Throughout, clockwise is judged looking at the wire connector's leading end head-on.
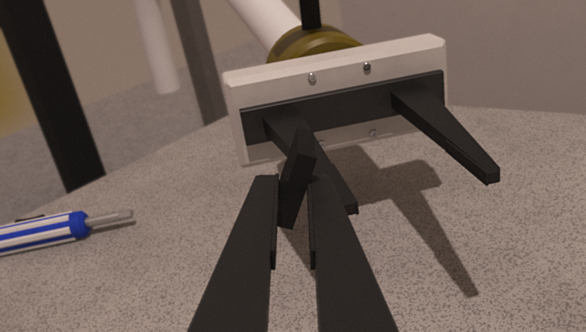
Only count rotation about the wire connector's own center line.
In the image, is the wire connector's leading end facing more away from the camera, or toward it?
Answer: away

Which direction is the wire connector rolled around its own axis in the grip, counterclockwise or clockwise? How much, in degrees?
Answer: counterclockwise, 17°
